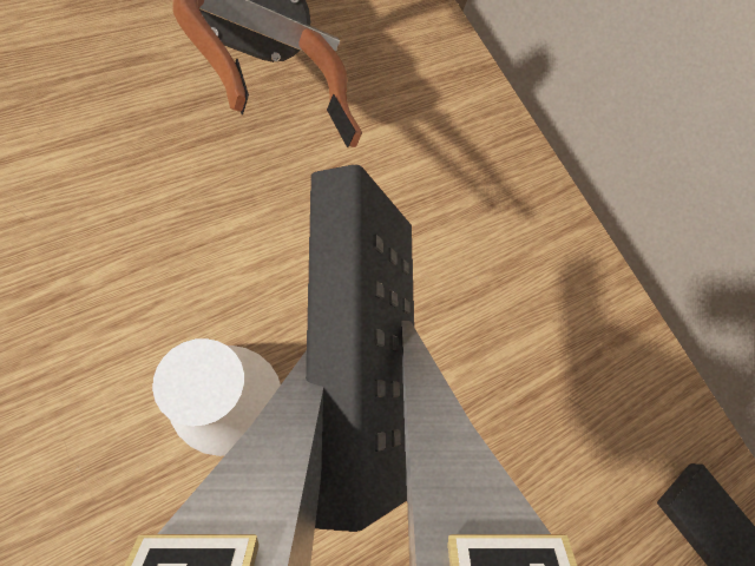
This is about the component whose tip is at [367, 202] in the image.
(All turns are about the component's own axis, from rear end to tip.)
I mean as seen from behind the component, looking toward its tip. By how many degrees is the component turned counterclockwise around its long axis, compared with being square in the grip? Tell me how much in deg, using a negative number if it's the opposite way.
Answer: +20
